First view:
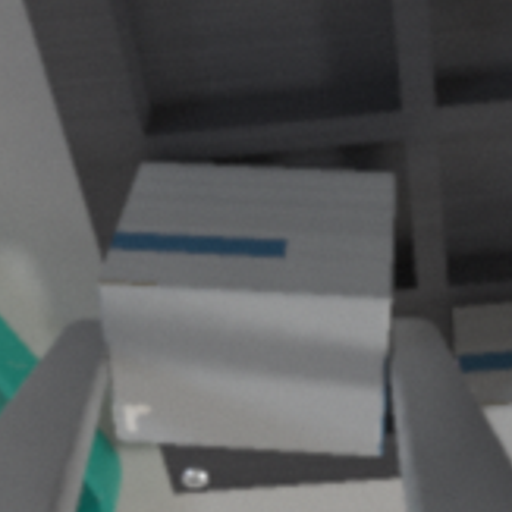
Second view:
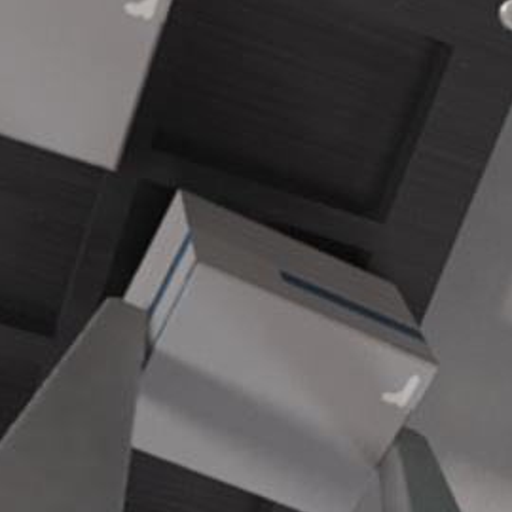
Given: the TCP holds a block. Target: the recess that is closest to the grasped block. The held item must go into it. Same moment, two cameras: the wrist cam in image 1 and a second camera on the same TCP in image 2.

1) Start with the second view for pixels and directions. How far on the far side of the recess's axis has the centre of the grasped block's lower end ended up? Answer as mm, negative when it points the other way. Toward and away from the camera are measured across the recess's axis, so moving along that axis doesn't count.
2
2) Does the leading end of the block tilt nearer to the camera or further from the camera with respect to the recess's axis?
nearer
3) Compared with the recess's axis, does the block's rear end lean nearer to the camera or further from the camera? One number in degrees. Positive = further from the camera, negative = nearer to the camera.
4
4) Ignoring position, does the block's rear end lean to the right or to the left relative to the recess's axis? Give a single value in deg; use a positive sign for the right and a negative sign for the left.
1
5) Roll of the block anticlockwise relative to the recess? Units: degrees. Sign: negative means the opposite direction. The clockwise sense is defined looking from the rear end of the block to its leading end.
-7
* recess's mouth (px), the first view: [289, 228]
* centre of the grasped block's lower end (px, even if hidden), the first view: [269, 243]
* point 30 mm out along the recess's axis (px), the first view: [282, 353]
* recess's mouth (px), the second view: [228, 300]
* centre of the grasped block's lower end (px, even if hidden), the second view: [247, 314]
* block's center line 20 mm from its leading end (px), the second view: [263, 366]
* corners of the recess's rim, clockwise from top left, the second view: [139, 177], [373, 252], [310, 413], [83, 347]
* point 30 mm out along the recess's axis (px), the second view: [241, 368]
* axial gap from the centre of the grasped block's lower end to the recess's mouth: 4 mm
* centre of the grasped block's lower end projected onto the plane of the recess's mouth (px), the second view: [246, 306]
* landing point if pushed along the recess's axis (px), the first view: [270, 229]
